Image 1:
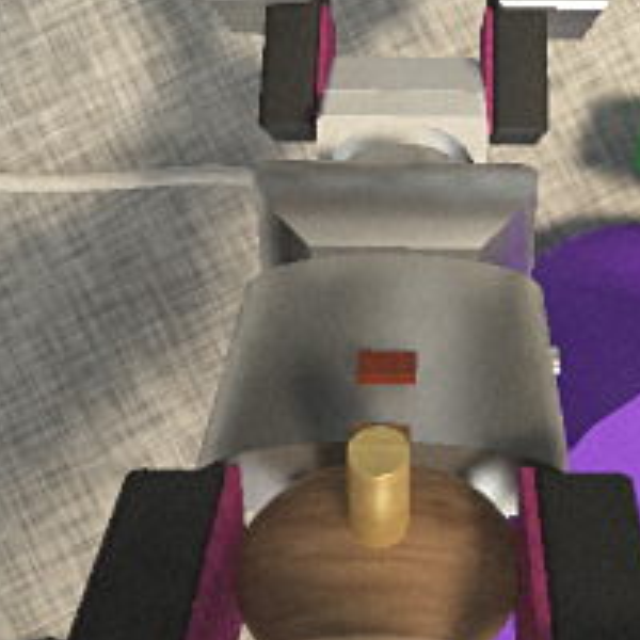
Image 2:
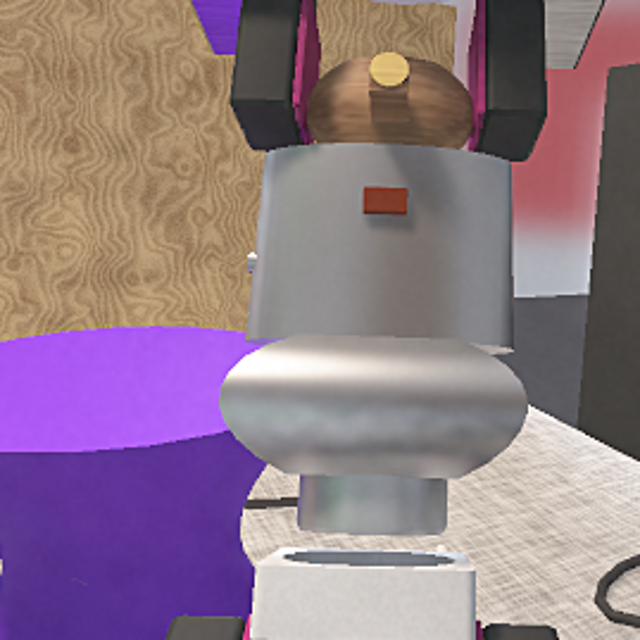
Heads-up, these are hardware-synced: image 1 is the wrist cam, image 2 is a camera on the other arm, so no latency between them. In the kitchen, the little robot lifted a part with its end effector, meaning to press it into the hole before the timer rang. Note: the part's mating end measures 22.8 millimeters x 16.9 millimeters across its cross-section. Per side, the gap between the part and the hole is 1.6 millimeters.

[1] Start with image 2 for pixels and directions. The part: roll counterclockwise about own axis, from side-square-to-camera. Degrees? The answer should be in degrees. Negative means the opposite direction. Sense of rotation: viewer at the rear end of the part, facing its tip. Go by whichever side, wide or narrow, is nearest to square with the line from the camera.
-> -2
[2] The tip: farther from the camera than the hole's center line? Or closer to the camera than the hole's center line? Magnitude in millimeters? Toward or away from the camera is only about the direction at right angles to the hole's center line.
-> 1 mm closer
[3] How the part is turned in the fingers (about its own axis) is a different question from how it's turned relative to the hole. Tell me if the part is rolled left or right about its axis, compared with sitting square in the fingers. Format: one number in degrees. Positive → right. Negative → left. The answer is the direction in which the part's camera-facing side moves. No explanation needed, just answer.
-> 0
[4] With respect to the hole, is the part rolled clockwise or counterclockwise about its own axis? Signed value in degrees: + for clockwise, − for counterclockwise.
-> 0
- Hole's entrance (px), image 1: (402, 174)
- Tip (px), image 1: (400, 183)
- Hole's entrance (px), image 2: (369, 557)
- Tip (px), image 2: (371, 531)
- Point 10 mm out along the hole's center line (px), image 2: (372, 487)
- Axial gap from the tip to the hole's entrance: 4 mm
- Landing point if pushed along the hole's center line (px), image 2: (370, 558)
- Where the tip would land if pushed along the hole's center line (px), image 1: (401, 171)
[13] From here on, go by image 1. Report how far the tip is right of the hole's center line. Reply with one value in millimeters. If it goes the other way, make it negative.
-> 0
